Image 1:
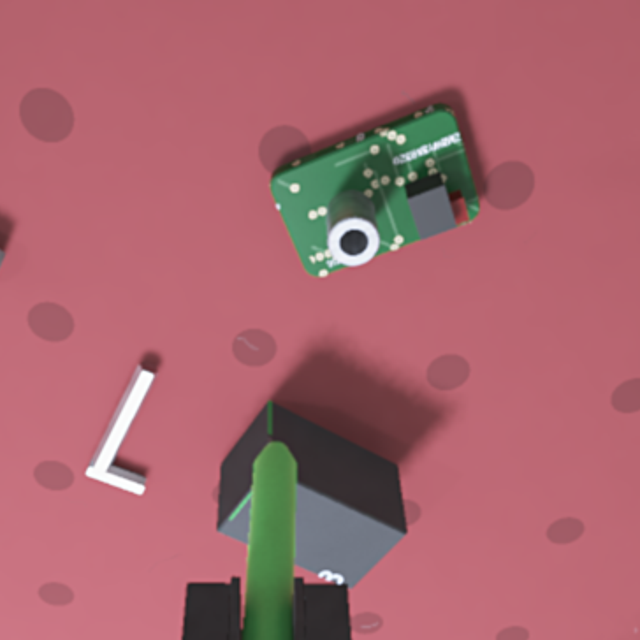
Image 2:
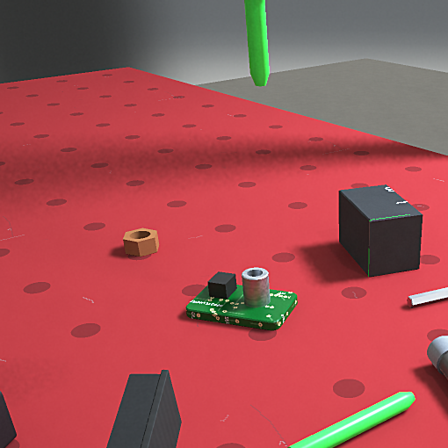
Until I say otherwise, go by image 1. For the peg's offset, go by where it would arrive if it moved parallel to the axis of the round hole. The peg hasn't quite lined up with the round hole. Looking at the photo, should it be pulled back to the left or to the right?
It should be pulled back to the right.

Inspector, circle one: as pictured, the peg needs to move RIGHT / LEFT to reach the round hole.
Right

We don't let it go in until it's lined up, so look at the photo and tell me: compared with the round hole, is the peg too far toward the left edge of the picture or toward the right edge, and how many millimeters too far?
Toward the left edge, 16.8 mm

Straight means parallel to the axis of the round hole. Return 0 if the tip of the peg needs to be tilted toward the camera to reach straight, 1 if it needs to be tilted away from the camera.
0

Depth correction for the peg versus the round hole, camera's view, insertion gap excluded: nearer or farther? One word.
farther

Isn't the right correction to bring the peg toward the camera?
No
